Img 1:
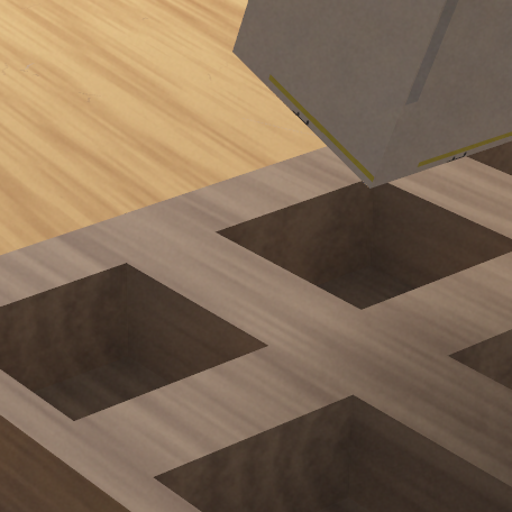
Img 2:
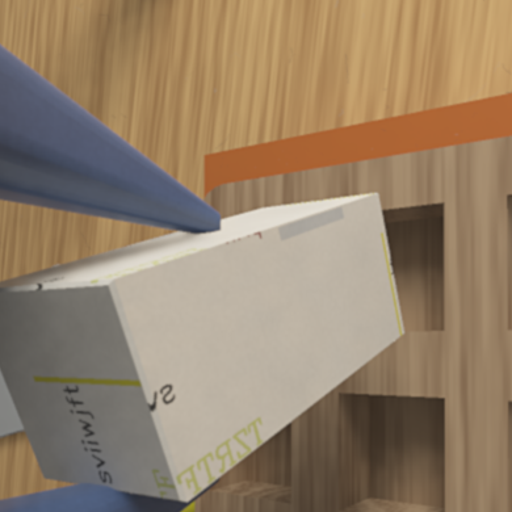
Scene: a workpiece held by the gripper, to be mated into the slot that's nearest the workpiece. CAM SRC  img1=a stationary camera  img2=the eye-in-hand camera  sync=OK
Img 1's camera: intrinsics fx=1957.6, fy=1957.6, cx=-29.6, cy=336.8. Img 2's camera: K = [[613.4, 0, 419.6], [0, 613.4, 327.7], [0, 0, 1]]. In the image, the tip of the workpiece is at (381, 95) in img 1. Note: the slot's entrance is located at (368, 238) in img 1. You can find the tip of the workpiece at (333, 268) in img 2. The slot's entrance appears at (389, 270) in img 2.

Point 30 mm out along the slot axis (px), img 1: (377, 45)
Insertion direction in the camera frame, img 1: [0.06, 0.88, 0.48]
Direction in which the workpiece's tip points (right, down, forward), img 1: [-0.15, 0.69, 0.71]
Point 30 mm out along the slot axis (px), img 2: (317, 256)
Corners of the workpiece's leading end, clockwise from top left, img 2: (266, 209), (377, 195), (402, 329), (296, 331)
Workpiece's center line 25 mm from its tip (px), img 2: (262, 302)
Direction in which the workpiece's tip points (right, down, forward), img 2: [0.43, -0.34, 0.84]
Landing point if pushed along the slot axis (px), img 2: (387, 277)
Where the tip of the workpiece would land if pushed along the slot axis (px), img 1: (374, 244)

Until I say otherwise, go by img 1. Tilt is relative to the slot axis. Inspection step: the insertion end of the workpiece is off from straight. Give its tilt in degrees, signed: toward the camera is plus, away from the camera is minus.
-15°

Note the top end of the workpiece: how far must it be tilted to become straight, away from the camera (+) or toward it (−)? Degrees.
15°

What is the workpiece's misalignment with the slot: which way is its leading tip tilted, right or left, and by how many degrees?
Left, 15 degrees

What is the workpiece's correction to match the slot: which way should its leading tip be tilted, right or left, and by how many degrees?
Right, 15 degrees

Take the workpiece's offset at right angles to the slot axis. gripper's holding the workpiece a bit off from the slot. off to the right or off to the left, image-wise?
to the right

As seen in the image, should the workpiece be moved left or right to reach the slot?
Left

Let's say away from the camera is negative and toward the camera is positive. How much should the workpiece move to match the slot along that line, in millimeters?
-1.8 mm

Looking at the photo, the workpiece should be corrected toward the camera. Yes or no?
No
